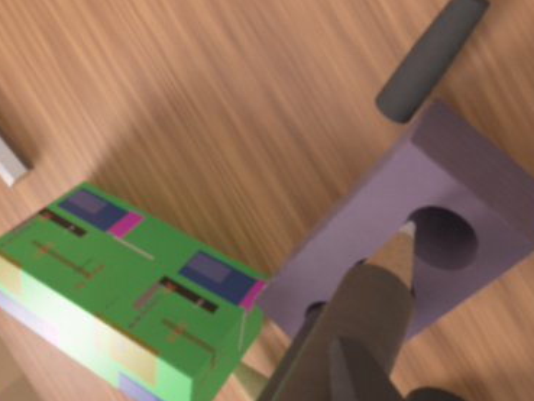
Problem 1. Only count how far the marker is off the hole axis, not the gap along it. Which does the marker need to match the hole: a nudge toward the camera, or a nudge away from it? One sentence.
It needs a nudge away from the camera.
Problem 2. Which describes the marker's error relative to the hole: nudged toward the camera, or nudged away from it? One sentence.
It's nudged toward the camera.
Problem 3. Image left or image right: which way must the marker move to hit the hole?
Image right
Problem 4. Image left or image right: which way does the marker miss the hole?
Image left
